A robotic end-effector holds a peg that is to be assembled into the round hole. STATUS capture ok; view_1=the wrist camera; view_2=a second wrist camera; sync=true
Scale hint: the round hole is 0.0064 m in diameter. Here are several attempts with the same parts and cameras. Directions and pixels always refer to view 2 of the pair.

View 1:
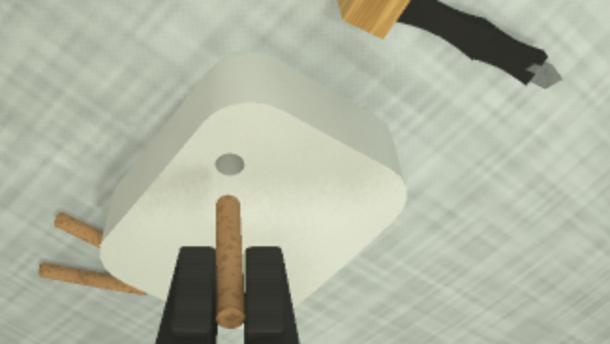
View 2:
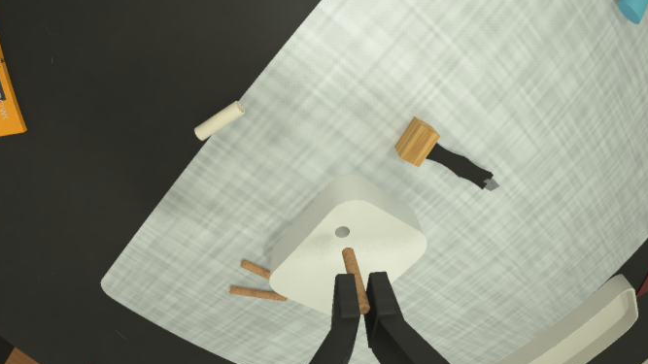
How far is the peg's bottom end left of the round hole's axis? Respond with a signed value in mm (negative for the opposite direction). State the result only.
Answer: -1
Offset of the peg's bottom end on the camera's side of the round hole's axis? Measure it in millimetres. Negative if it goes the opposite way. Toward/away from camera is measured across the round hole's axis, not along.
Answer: 4
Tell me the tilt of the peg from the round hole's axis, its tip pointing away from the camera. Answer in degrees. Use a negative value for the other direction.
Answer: 6
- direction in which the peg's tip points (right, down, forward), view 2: [0.03, -0.27, 0.96]
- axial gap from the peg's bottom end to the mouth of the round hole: 17 mm

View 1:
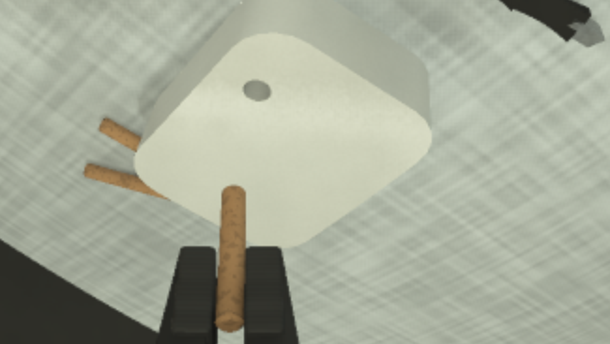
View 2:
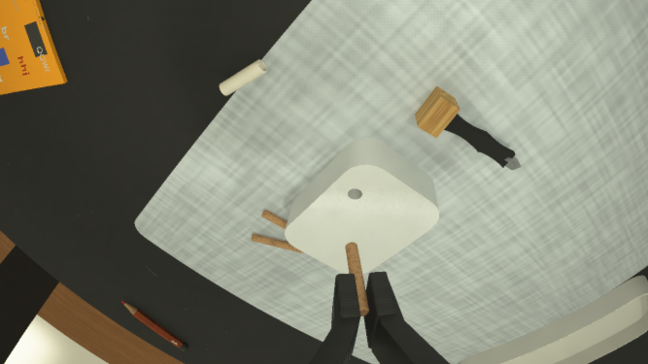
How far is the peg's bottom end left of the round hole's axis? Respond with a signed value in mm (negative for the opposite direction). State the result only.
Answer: 0
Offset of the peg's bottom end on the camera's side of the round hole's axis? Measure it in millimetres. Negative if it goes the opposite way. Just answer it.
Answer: -1
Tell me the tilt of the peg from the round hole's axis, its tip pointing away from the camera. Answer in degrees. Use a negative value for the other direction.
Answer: 8
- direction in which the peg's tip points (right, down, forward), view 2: [0.07, -0.38, 0.92]
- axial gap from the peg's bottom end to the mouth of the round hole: 29 mm
